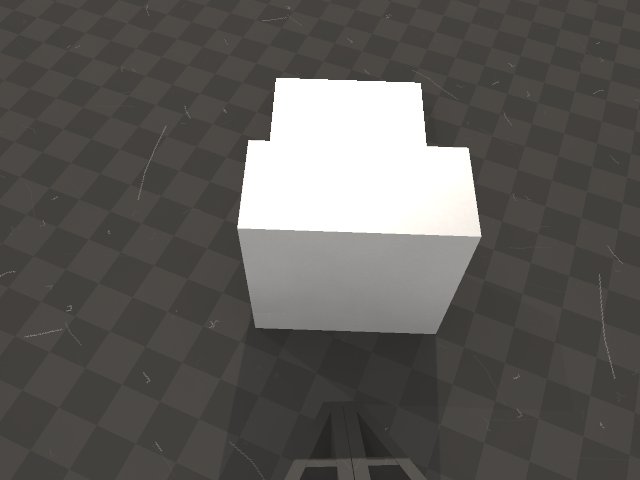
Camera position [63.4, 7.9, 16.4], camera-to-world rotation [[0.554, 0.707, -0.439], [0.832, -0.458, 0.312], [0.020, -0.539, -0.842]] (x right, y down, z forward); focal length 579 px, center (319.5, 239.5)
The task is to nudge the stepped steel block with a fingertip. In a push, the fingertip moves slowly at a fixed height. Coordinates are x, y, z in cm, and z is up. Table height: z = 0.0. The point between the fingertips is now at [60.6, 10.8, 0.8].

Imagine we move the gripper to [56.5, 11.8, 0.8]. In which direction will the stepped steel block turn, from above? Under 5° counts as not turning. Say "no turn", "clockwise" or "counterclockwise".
clockwise
